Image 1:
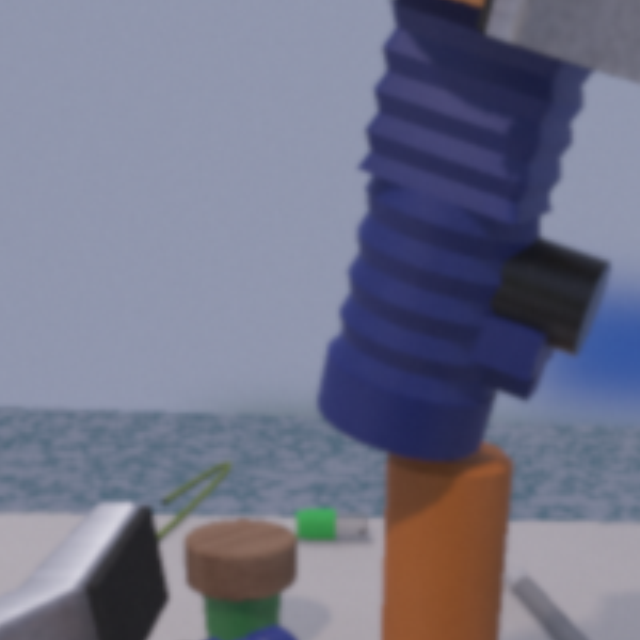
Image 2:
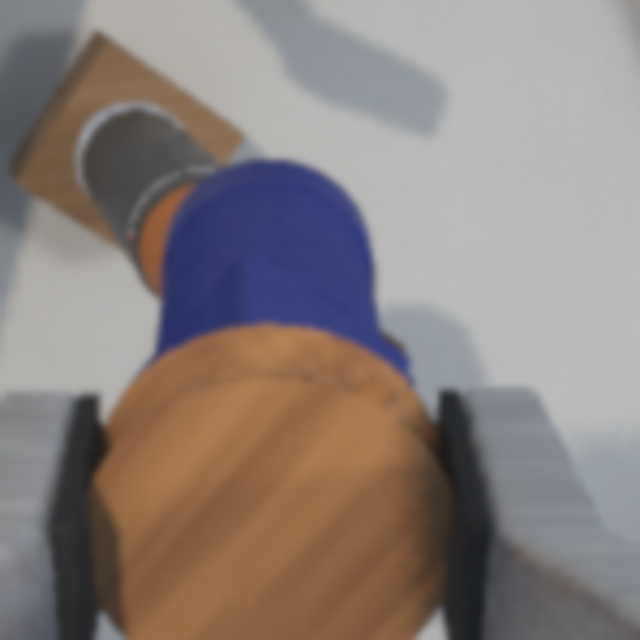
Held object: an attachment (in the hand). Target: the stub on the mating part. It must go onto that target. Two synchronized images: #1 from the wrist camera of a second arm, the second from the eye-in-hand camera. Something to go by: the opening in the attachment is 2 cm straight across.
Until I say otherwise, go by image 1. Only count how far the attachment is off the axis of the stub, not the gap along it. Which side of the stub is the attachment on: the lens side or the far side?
the lens side
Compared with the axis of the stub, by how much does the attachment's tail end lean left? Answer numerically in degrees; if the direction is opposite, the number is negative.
-12
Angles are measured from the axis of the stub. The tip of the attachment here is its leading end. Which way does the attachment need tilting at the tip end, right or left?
Right
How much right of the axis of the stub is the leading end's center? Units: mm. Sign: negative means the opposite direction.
-7.4
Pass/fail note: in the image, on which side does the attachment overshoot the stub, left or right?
Left
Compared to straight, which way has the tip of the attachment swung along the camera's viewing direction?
Away from the camera
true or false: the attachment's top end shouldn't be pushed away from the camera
false
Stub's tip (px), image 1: (450,449)
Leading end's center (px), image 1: (400,421)
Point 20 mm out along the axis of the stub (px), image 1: (458,308)
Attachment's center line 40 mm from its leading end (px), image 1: (477,122)
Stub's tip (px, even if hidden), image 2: (257,311)
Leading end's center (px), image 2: (268,257)
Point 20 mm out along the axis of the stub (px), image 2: (298,361)
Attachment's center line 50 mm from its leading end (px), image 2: (269,476)
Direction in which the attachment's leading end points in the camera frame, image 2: [-0.01, -0.48, 0.87]
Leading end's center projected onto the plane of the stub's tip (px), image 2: (259,248)
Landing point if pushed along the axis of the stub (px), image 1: (399,450)
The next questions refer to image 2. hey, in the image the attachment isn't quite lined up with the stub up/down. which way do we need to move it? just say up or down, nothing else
down
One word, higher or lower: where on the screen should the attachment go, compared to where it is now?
lower
